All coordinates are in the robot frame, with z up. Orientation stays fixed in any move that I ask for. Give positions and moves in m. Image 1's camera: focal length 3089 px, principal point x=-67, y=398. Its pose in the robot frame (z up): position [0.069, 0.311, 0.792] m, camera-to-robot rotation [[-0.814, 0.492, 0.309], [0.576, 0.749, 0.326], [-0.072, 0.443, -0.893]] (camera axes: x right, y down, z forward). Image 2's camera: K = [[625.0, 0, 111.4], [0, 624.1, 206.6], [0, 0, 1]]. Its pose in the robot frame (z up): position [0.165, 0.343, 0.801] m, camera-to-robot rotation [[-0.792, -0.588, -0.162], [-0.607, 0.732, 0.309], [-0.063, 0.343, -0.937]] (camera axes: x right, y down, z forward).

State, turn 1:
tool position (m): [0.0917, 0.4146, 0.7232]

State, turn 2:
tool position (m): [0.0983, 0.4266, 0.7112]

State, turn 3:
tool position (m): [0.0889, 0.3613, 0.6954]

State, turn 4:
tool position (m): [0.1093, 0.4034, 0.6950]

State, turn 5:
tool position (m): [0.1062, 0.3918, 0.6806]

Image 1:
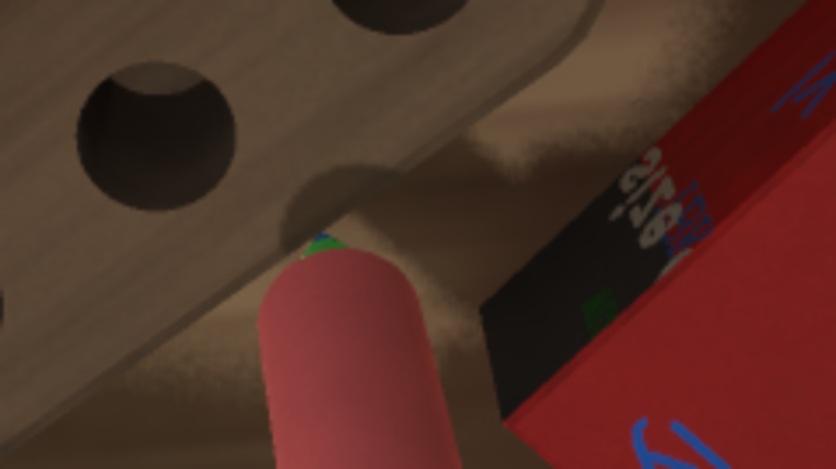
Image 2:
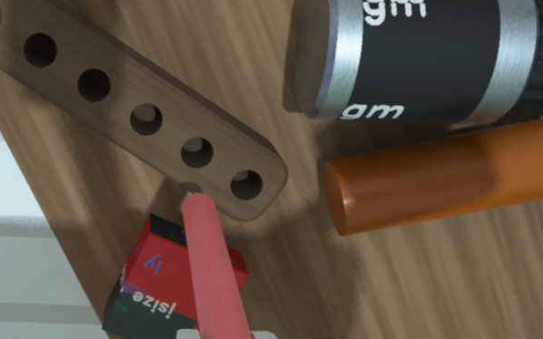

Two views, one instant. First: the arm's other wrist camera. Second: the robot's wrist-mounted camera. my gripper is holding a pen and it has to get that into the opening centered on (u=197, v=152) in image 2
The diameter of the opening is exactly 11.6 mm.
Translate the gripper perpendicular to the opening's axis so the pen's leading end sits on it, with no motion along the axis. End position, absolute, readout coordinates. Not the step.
[0.1135, 0.3815, 0.6806]
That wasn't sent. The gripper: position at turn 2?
[0.0983, 0.4266, 0.7112]
